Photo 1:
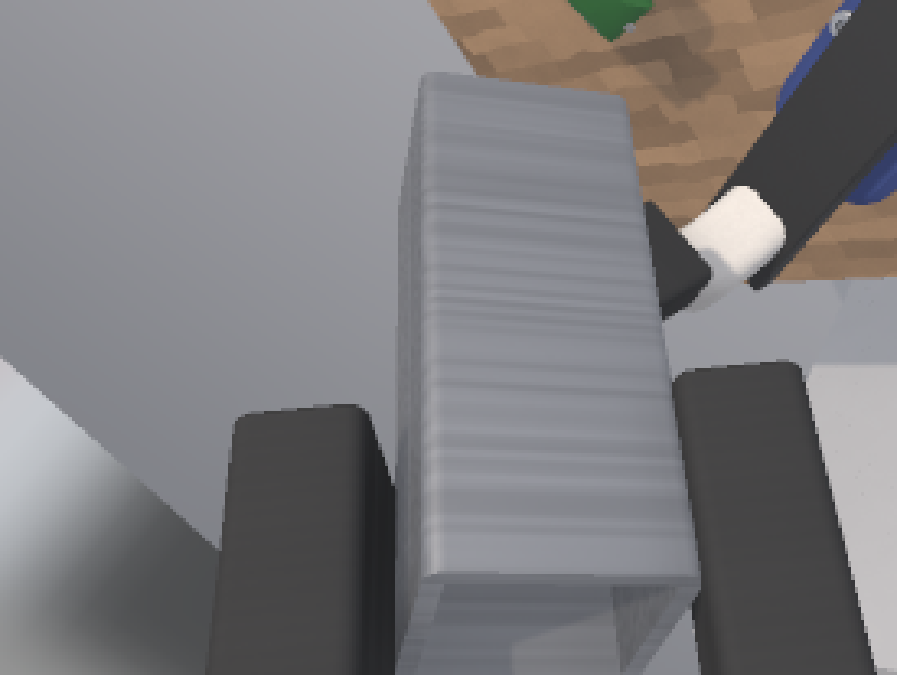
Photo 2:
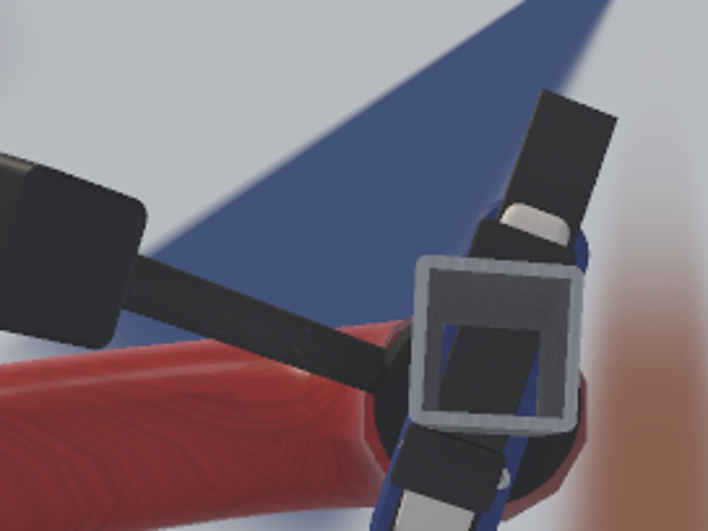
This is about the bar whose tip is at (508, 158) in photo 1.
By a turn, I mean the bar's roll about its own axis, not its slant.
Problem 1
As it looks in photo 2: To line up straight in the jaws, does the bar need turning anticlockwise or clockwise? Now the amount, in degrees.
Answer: clockwise, 16°

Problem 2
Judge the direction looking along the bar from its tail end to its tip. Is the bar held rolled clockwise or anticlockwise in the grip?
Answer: clockwise
